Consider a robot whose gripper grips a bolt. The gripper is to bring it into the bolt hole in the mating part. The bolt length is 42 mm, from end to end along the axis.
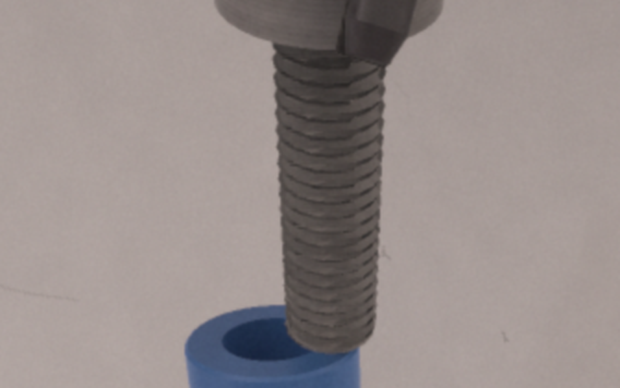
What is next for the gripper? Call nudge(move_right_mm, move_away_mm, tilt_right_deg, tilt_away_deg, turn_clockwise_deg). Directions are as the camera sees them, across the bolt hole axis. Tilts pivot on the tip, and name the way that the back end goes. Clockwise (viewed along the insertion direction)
nudge(-6.5, 0.3, -1, 15, 0)
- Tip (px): (331, 326)
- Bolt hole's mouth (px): (272, 338)
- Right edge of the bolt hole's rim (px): (322, 336)
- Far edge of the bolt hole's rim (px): (272, 318)
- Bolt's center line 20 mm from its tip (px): (330, 158)
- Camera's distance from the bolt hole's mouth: 11.2 cm
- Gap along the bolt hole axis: 1.3 mm
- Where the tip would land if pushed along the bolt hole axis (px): (331, 337)
